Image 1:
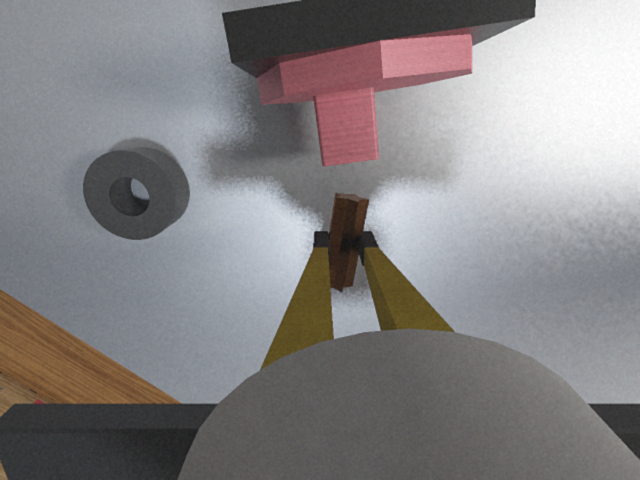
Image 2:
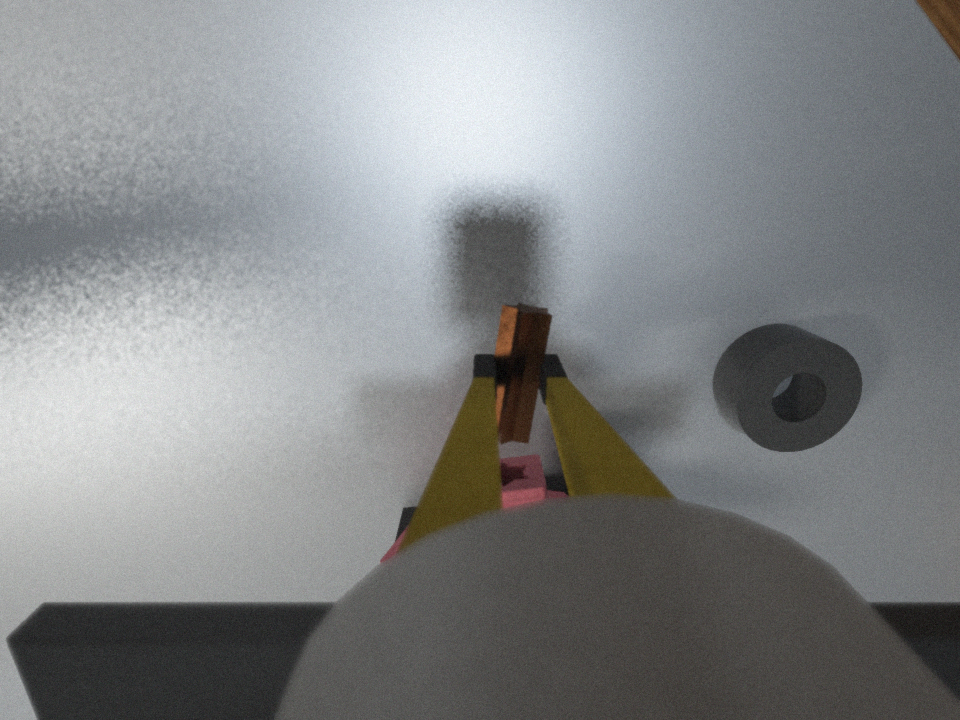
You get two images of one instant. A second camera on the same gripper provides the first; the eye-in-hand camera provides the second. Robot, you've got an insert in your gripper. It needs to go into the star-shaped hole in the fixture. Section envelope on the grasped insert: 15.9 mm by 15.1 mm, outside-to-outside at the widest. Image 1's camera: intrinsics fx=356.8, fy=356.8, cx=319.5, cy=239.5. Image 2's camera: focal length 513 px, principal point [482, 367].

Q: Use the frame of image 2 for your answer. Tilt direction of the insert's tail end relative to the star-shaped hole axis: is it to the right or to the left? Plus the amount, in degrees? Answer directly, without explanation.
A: 16° right
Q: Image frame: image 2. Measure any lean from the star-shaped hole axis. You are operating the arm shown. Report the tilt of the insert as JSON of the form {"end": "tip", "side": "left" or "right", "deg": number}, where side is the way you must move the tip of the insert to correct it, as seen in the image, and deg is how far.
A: {"end": "tip", "side": "right", "deg": 16}
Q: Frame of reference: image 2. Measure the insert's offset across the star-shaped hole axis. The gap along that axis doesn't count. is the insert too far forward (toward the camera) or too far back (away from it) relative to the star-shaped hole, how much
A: too far forward, 1.7 mm
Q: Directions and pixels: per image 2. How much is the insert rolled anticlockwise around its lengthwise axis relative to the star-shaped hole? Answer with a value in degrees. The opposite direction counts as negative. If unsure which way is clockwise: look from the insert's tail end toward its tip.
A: 0
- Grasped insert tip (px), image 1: [350, 196]
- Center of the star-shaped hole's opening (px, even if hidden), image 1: [348, 159]
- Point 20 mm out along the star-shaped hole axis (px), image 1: [353, 204]
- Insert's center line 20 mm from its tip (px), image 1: [343, 238]
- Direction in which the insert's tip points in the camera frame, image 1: [0.14, -0.93, -0.34]
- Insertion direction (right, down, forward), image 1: [-0.13, -0.94, -0.32]
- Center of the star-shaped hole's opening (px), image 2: [509, 473]
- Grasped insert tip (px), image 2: [507, 434]
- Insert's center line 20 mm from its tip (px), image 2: [516, 379]
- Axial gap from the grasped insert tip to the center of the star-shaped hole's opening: 15.9 mm
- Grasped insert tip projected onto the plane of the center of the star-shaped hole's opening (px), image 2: [512, 475]
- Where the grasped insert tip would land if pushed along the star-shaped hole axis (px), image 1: [346, 160]
